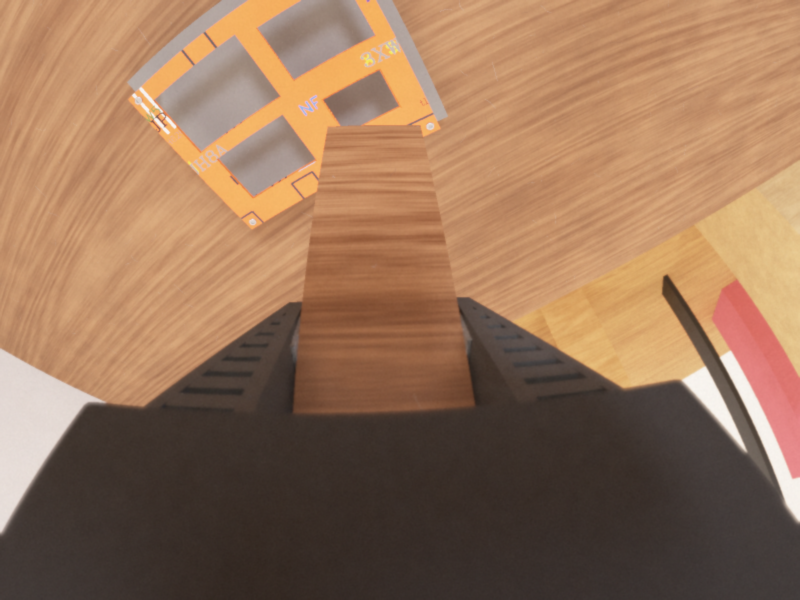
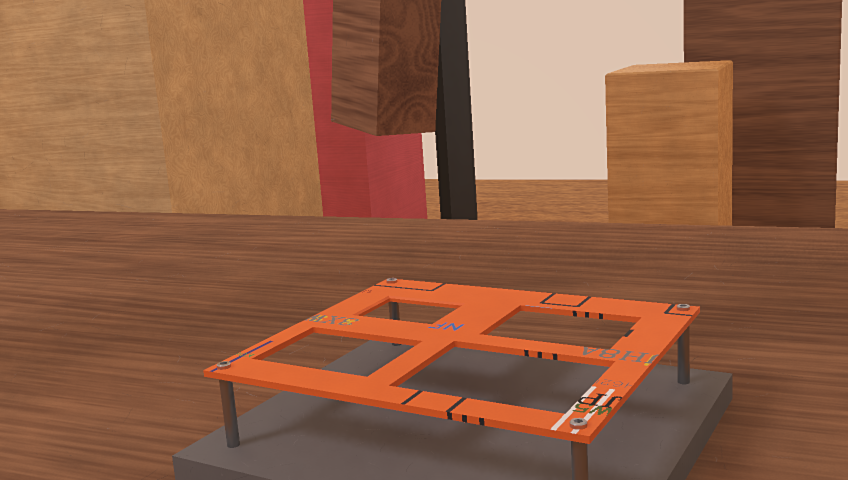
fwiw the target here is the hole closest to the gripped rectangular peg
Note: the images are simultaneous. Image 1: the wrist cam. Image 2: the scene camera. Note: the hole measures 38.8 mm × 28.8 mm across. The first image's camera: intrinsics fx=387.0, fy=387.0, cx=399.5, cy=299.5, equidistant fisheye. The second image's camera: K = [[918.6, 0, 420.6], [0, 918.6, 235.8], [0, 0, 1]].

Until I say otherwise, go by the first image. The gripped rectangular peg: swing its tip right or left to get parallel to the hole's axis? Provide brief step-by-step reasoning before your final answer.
Tip at [374, 153]
50 mm back along its center line: [376, 232]
If it were straight, that would be at [392, 224]
The difference has a component of 17.7 px left
At about 3.02 px/mm, that's 17.7 / 3.02 = 5.9 mm
Its back end leans asin(5.9 / 50) = 7° that way, so its tip points right
Final answer: Left
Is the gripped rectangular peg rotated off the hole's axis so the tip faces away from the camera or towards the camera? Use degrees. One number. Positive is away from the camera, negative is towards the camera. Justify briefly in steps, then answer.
If it were straight, the gripped rectangular peg would be seen about 29° from end-on
It's seen about 32° from end-on
Its back end leans 32 - 29 = 3° away from the camera, so its tip points towards the camera
Final answer: -3
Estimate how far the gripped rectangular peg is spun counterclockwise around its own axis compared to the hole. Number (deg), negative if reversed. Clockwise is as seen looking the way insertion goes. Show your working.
Across its tip, its midline runs from [330, 154] to [418, 153]
Matched to the hole, that would run from [336, 170] to [414, 136]
So it's rolled about 27° clockwise
Final answer: -27
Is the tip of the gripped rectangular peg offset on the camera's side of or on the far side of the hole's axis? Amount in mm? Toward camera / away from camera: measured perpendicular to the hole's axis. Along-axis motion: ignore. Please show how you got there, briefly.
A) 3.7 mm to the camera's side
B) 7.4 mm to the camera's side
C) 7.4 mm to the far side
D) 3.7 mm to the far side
The first image: tip at [374, 153], hole at [361, 103]
The second image: tip at [382, 126], hole at [409, 309]
Let g be the gap along the axis, d the offset away from the first image's camera, and s the offset to the right in the first image
s ≈ -0.4 mm
In the first image it looks 22.5 mm out along the axis: 0.36 g + 0.93 d = 22.5
In the second image it looks 76.8 mm out along the axis: 0.96 g + 0.2 d + 0.22 s = 76.8
Solving: g = 81.6 mm, d = -7.4 mm
Final answer: B
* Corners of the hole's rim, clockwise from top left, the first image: [322, 100], [379, 70], [400, 107], [345, 135]
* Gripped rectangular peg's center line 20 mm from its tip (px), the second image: [383, 78]
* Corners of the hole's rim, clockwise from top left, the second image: [354, 314], [389, 296], [462, 303], [431, 323]
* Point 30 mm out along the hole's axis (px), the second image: [404, 243]
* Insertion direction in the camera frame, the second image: [0.07, 0.97, 0.22]
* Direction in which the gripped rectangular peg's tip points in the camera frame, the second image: [-0.04, 0.96, 0.28]
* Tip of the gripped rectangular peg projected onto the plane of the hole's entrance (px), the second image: [396, 314]
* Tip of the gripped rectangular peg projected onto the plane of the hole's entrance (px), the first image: [358, 92]
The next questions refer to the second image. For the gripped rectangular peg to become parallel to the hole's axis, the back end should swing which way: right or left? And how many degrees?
6 degrees left
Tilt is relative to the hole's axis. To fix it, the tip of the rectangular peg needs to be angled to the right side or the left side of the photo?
It needs to be angled to the right side.
